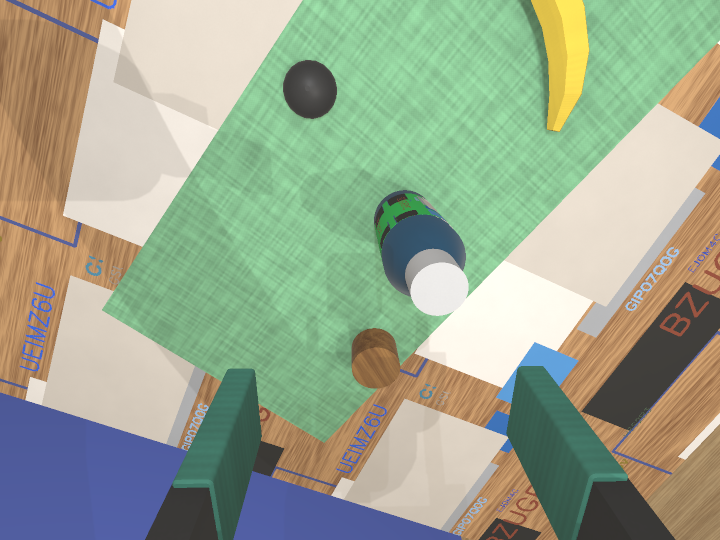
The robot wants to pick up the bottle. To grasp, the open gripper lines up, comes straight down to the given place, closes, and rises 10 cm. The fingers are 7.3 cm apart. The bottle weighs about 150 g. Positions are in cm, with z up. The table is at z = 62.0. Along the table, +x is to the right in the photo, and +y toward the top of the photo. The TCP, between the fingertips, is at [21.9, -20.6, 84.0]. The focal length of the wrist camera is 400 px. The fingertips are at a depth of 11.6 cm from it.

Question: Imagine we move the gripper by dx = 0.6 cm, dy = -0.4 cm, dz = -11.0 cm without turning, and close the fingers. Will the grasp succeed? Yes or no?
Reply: No

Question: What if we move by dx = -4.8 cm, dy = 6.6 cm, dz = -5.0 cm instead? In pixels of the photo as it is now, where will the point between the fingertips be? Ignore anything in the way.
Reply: [238, 151]

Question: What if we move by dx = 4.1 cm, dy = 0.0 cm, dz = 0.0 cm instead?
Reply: [524, 400]

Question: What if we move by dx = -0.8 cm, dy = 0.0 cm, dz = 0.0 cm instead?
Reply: [359, 403]

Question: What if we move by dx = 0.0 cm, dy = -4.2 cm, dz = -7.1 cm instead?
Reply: [371, 376]
